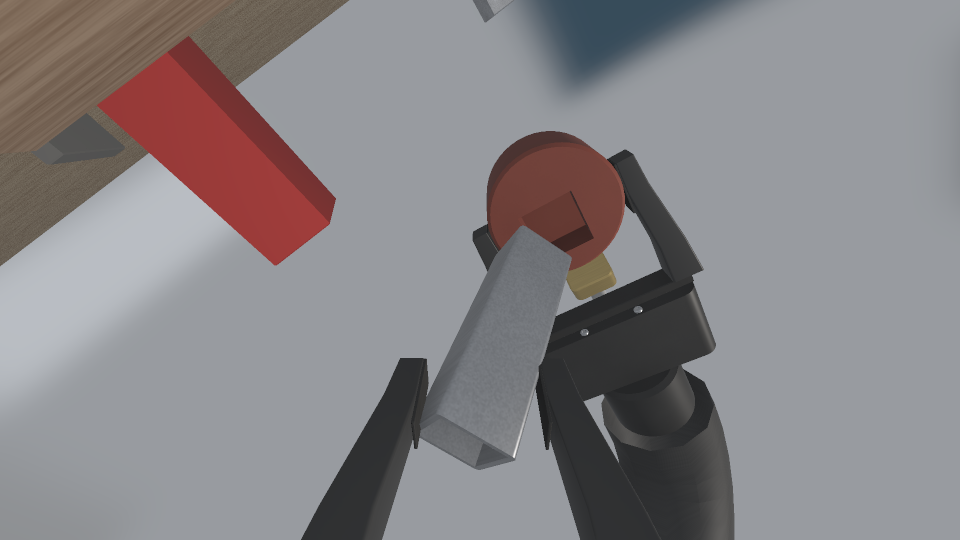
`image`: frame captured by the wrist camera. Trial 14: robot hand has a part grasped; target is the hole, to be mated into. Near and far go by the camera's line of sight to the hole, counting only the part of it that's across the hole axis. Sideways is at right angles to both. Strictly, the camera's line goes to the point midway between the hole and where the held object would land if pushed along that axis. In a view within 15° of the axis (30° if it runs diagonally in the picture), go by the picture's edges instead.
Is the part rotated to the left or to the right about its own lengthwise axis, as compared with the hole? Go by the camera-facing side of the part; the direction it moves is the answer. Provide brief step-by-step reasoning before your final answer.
Across its leading end, its midline runs from [507, 241] to [555, 273]
Matched to the hole, that would run from [517, 235] to [544, 279]
So it's rolled about 29° to the left
=> left
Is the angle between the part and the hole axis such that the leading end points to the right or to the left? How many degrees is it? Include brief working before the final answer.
Leading end at [531, 258]
50 mm back along its center line: [501, 335]
If it were straight, that would be at [545, 315]
The difference has a component of 50.4 px to the left
At about 2.46 px/mm, that's 50.4 / 2.46 = 20.5 mm
Its back end leans asin(20.5 / 50) = 24° that way, so its leading end points to the right
=> 24° right
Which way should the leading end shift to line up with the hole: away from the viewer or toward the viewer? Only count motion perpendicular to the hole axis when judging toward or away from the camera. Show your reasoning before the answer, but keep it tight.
Leading end at [531, 258], hole at [556, 228]
Gap along the axis ≈ 17.5 mm
Pushed straight in, it lands at [528, 243]
Its miss has a component of 5.5 px away from the viewer
Scale that way ≈ 1.68 px/mm
Offset = 5.5 / 1.68 = 3.3 mm
=> toward
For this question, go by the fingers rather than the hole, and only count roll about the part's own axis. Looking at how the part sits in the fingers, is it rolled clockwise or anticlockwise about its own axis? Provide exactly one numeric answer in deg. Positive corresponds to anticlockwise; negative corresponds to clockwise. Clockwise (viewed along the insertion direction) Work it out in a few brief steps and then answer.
Across its leading end, its midline runs from [507, 241] to [555, 273]
Square in the fingers, that would run from [503, 251] to [560, 265]
So it's rolled about 27° clockwise
=> -27
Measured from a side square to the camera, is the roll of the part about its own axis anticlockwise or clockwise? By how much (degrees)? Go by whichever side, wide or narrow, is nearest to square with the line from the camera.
17° clockwise
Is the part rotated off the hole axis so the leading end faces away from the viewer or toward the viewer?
toward
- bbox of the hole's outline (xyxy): [517, 190, 594, 263]
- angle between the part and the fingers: 26°
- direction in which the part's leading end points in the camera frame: [0.34, -0.67, 0.65]
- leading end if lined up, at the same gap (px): [562, 241]
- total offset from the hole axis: 17.1 mm
